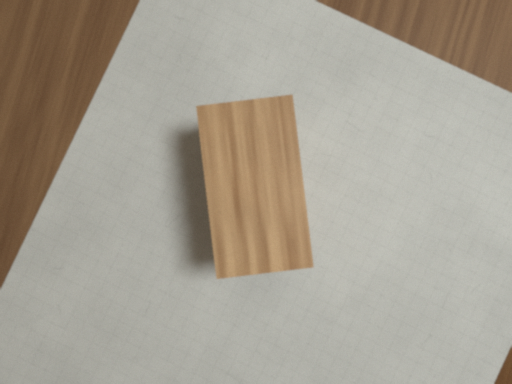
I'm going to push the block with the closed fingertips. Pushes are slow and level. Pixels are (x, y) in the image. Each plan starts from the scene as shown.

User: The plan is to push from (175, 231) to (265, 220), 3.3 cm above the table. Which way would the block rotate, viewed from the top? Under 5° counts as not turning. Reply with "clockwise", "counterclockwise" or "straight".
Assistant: counterclockwise

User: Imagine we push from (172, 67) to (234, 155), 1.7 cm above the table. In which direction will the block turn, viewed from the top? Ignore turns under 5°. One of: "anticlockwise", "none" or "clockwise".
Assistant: none

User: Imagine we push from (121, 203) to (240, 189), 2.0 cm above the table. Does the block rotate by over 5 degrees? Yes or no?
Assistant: No
